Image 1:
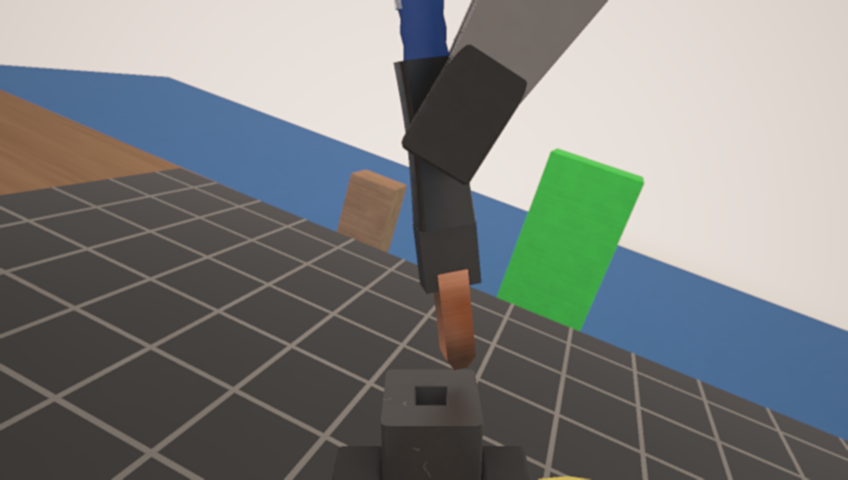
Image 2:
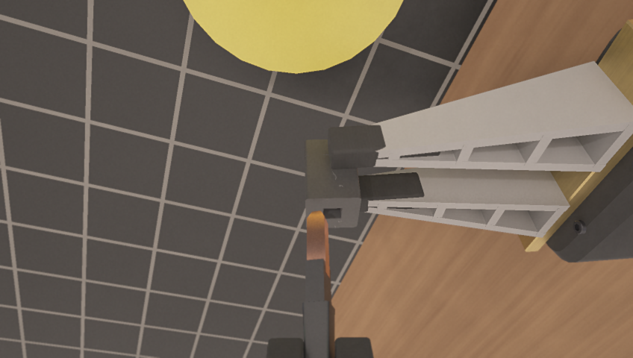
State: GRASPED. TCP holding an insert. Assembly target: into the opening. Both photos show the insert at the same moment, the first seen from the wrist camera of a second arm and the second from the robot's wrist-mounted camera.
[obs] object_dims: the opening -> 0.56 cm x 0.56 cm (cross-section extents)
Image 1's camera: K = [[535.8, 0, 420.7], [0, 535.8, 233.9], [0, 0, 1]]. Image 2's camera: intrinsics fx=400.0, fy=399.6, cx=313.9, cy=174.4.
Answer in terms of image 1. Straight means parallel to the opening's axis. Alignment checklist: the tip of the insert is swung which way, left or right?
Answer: right
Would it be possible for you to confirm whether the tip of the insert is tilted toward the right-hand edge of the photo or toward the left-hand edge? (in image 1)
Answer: It is tilted toward the right-hand edge.
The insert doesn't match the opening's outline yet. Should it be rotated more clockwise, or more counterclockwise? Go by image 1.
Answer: It should be rotated more clockwise.
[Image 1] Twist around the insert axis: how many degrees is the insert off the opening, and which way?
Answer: 13°, counterclockwise
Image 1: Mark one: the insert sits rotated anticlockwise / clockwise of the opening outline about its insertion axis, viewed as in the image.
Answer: anticlockwise
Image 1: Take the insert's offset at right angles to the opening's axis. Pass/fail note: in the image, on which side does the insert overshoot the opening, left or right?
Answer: Right
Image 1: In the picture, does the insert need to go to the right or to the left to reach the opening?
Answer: It needs to go to the left.
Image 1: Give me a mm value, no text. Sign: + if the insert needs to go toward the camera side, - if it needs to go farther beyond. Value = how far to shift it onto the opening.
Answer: 5.0
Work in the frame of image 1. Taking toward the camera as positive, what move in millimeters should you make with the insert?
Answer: 5.0 mm
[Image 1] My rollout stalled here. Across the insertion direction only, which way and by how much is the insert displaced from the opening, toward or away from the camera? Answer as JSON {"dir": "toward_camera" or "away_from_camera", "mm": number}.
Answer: {"dir": "away_from_camera", "mm": 5.0}
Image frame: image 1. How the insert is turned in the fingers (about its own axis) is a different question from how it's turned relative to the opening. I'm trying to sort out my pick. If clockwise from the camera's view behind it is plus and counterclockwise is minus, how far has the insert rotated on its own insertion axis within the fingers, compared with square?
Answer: -13°
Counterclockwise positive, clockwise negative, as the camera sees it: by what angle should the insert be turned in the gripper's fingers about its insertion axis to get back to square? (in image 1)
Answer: -13°
